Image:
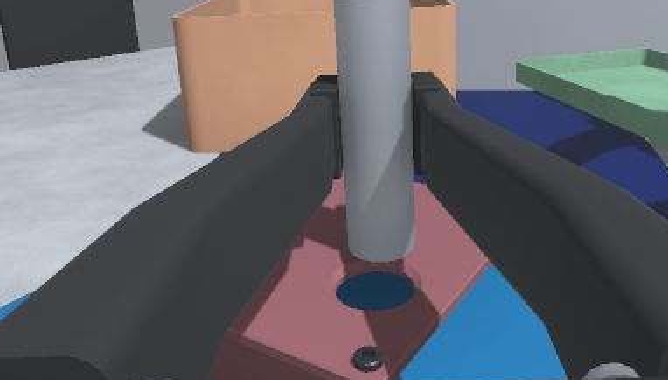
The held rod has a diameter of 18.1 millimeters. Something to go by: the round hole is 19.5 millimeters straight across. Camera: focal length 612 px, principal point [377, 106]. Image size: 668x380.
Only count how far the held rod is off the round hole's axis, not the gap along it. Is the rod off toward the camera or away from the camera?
away from the camera
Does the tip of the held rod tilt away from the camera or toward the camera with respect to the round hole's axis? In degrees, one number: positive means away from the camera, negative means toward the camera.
+3
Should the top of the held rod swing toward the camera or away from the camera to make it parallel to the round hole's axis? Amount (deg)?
away, 3°
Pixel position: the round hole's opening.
[374, 282]
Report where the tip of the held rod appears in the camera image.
[381, 243]
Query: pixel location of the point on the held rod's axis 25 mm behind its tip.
[378, 158]
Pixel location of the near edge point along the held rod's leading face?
[382, 262]
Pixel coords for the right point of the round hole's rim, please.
[414, 281]
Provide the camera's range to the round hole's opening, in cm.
15.4 cm
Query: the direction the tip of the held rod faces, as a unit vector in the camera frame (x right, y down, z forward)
[0.04, 0.95, 0.31]
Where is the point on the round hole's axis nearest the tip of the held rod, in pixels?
[374, 280]
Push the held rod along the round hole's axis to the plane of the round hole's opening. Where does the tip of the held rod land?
[381, 245]
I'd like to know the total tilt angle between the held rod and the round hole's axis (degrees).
3°
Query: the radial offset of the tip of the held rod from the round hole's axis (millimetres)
18.6 mm
